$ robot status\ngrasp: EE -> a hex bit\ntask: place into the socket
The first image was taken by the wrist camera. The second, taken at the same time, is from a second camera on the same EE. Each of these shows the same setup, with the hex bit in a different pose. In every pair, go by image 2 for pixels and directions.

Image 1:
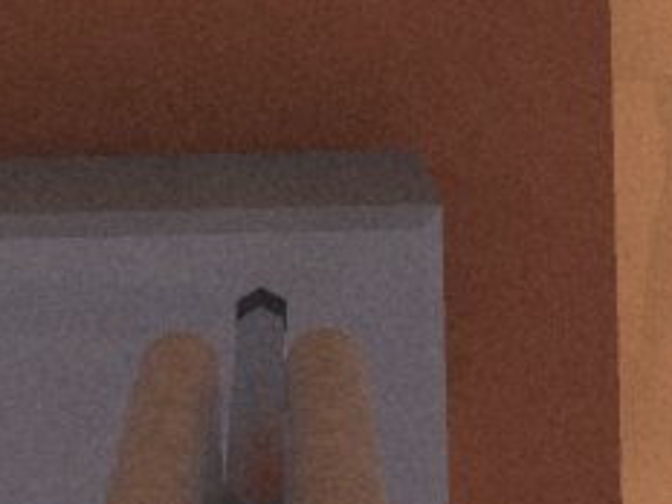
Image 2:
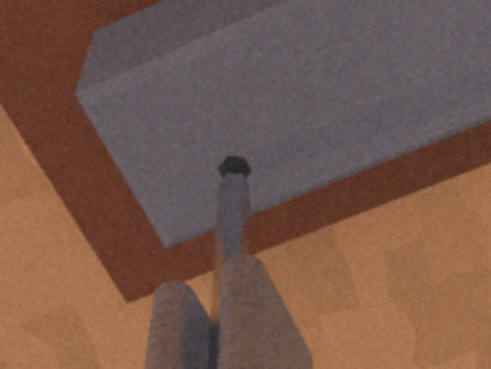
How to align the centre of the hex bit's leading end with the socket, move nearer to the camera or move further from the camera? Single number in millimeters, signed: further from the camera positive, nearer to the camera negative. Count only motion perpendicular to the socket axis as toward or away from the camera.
0.0
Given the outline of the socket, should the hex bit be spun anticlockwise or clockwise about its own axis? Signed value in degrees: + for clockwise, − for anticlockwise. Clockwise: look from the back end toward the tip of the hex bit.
0
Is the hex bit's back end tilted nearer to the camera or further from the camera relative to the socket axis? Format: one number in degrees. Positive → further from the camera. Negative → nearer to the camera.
0
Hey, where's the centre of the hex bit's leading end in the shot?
[234, 184]

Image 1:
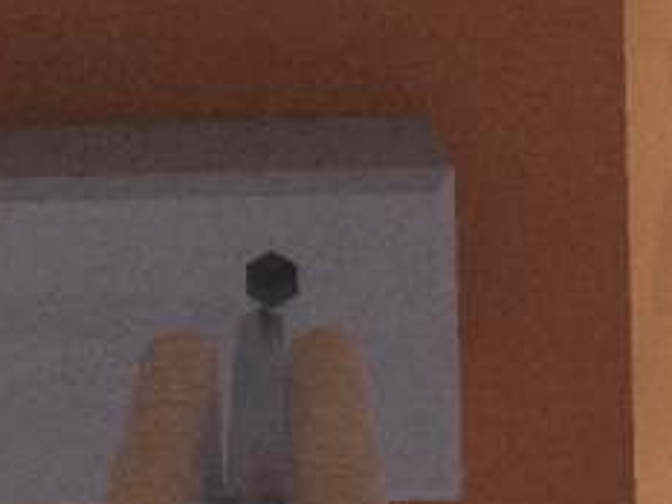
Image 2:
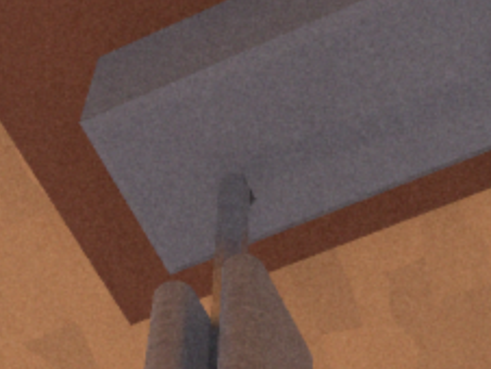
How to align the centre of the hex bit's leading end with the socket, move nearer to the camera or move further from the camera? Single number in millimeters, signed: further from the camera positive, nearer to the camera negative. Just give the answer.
3.9
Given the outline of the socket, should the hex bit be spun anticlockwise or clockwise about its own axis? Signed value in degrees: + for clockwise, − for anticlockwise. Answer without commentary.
-1
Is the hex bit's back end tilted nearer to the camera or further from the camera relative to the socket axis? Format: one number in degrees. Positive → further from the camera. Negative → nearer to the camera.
0
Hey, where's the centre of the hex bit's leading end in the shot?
[234, 184]

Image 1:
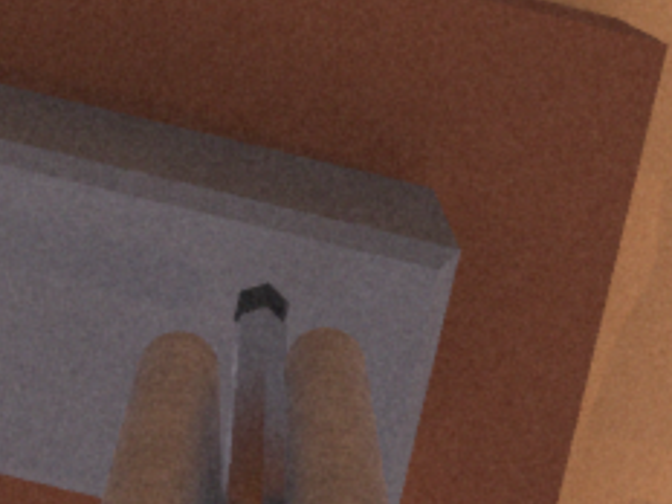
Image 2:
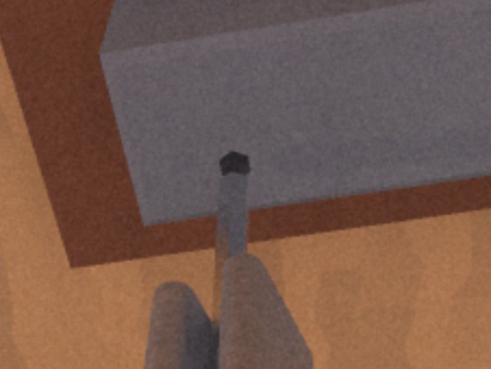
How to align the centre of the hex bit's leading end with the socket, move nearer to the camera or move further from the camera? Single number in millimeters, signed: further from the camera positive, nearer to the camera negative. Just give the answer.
0.0
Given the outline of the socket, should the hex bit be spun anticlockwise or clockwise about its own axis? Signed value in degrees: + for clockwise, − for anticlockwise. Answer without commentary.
0
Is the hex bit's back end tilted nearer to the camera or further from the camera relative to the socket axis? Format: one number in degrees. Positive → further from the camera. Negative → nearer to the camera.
0
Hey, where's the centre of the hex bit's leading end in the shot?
[234, 184]

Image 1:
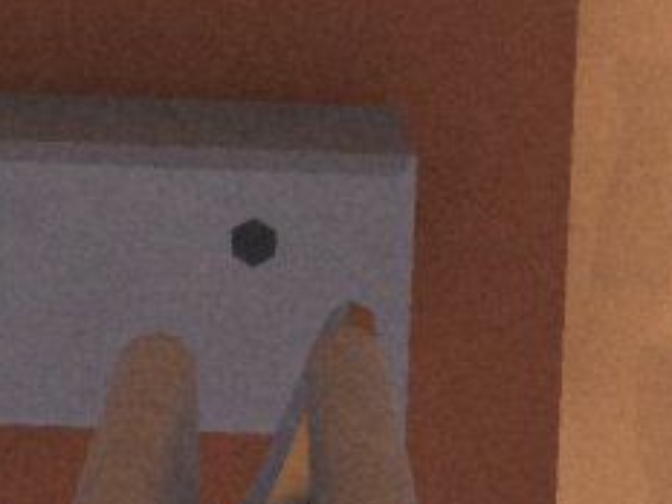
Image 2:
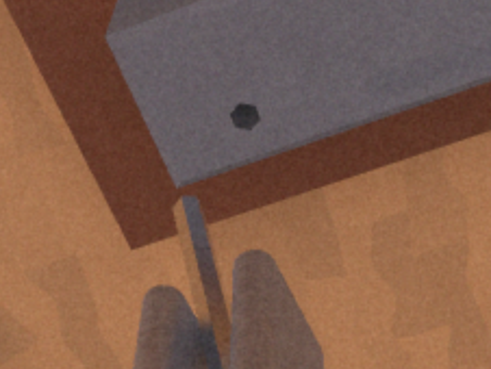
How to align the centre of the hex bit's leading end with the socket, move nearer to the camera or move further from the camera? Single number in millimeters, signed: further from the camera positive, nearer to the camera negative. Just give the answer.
-4.7
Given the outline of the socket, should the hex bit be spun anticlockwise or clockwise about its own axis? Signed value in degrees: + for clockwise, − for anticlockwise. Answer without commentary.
4
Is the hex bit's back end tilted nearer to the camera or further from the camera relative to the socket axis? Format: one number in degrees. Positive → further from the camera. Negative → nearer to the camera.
-5
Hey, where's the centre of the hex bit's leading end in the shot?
[187, 208]

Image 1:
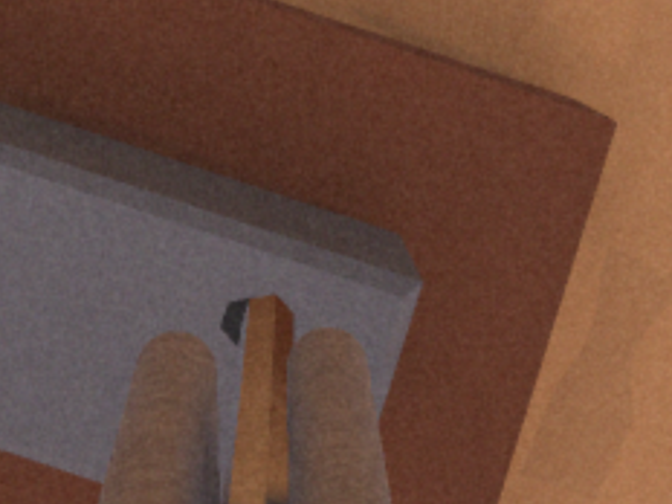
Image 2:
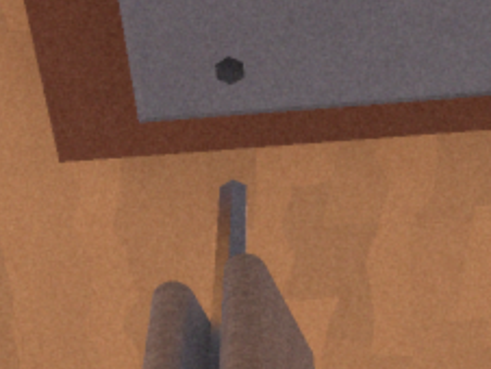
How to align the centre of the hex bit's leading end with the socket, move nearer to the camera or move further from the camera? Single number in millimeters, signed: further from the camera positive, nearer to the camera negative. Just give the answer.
-7.2
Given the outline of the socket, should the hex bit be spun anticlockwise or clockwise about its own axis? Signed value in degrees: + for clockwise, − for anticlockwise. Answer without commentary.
1
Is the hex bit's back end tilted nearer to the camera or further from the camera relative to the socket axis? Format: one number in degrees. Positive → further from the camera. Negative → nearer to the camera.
-6
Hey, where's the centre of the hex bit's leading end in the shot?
[233, 192]
